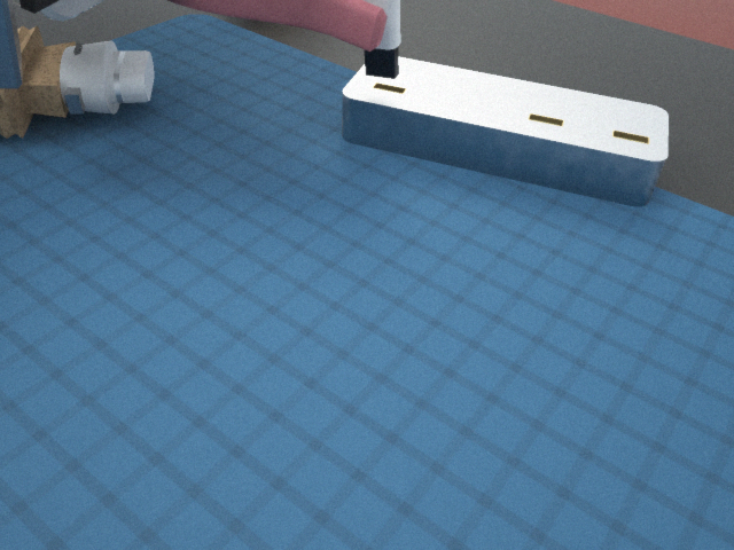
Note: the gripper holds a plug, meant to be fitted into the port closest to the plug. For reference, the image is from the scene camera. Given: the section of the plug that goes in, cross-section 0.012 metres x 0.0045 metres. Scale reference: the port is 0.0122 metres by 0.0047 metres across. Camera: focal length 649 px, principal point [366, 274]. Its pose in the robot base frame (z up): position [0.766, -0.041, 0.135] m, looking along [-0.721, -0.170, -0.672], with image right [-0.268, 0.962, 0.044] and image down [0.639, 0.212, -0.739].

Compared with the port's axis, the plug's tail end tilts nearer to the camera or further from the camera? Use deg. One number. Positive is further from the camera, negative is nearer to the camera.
-1
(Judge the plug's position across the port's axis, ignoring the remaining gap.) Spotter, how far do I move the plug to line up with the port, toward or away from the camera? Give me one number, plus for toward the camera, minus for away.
-4.9 mm
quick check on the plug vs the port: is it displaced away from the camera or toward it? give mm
toward the camera, 4.9 mm
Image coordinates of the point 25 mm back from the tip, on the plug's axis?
[379, 8]
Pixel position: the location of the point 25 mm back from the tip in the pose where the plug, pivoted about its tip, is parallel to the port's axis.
[386, 7]
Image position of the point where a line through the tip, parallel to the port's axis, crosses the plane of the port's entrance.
[381, 93]
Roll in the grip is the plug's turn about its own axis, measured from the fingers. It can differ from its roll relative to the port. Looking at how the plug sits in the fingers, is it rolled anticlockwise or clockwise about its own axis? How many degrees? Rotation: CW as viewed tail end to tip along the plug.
0°
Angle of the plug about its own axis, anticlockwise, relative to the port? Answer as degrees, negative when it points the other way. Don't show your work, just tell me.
-2
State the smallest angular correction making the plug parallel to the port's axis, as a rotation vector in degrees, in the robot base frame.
[-5, -2, 0]
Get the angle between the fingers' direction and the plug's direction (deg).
74°
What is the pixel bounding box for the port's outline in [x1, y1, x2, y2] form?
[372, 82, 406, 93]
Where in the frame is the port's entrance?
[389, 88]
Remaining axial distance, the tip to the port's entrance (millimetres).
7.6 mm
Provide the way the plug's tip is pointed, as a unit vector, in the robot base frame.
[-0.04, 0.09, -1.00]
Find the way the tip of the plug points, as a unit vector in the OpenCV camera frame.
[0.05, 0.73, 0.68]
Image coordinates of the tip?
[382, 74]
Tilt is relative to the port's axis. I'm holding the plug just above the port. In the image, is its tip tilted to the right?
Yes
